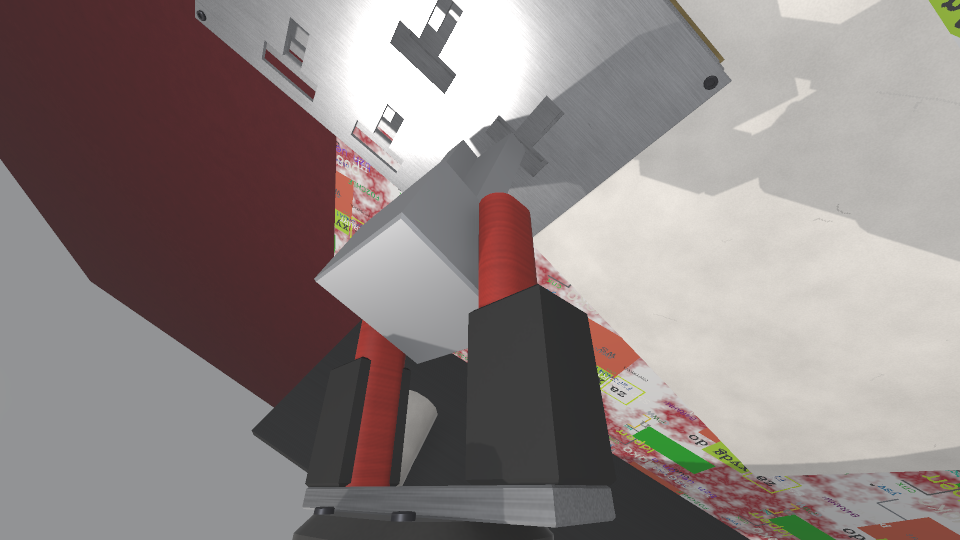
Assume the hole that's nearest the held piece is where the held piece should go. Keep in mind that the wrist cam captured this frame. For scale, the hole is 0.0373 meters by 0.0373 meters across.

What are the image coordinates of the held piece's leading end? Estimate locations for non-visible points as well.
[492, 160]
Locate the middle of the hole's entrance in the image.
[531, 131]
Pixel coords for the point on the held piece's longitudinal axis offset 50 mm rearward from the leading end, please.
[465, 207]
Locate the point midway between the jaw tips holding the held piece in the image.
[441, 249]
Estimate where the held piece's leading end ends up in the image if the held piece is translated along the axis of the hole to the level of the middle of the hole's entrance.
[499, 151]
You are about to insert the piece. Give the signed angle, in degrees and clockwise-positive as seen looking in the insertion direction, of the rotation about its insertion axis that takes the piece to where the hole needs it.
-12.1°
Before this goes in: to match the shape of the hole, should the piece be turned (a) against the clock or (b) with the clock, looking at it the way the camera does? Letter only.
a
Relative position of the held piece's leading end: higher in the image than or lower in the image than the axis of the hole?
lower
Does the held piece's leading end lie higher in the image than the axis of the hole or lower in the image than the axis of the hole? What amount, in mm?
lower, 14 mm
